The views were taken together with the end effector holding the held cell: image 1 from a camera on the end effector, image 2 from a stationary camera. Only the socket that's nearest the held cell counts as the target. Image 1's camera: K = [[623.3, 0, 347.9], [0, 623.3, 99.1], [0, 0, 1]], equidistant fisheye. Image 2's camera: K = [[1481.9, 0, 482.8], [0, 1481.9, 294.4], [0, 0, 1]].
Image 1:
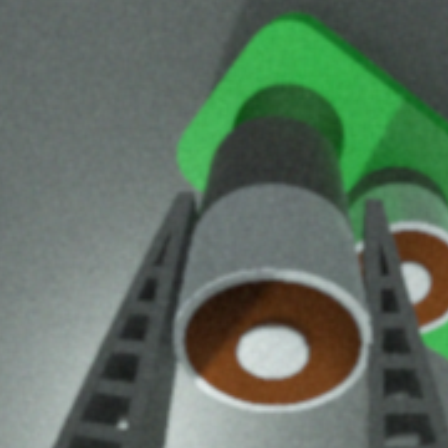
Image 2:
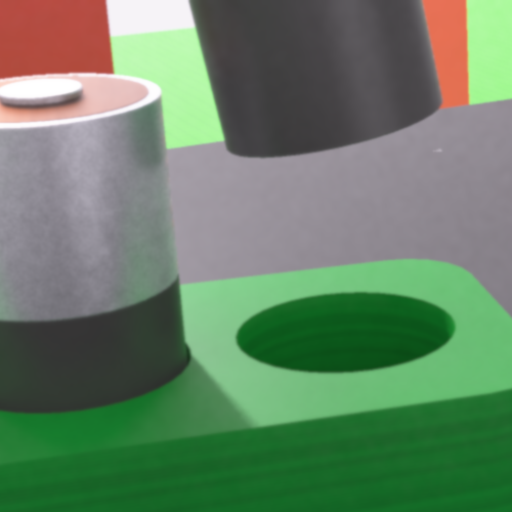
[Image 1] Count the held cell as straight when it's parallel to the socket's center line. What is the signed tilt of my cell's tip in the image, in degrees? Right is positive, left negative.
-8°

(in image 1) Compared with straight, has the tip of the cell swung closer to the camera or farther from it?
closer

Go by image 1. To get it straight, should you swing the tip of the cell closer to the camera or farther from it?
farther
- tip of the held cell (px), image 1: (275, 176)
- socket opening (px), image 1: (287, 139)
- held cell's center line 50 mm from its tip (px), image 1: (273, 307)
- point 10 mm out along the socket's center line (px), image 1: (284, 149)
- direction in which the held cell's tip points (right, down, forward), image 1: [-0.09, -0.36, 0.93]
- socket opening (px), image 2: (346, 329)
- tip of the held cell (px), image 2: (335, 125)
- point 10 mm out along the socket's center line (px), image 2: (342, 269)
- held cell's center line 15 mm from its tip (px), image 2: (312, 26)
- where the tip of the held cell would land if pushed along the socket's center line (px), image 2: (346, 329)
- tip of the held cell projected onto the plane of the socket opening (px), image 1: (287, 139)
